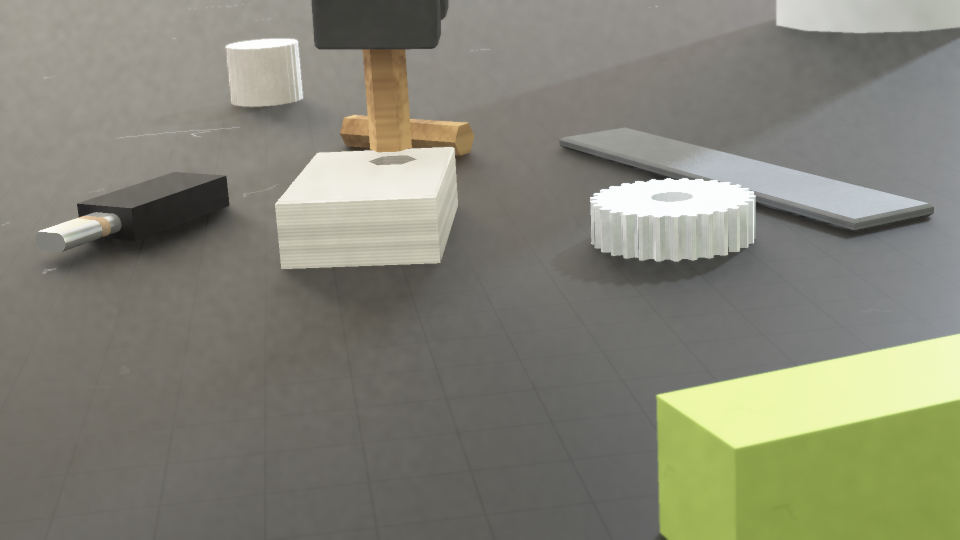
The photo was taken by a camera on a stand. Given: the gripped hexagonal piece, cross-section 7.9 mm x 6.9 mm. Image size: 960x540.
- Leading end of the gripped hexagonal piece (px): [391, 148]
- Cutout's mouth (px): [392, 160]
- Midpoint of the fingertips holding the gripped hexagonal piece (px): [384, 27]
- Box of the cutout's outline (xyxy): [369, 155, 415, 165]
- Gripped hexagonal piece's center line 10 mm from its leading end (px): [387, 95]
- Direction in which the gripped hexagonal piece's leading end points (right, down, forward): [0.05, 0.96, 0.27]
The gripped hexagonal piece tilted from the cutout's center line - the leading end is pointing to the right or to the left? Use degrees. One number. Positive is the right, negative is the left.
0
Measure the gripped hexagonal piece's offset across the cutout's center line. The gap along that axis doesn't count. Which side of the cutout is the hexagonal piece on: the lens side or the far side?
the far side
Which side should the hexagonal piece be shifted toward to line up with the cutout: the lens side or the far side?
the lens side
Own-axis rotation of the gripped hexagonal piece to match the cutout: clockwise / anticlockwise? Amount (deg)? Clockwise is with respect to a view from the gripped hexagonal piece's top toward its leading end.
2° anticlockwise
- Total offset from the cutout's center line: 1.5 mm
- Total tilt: 0°
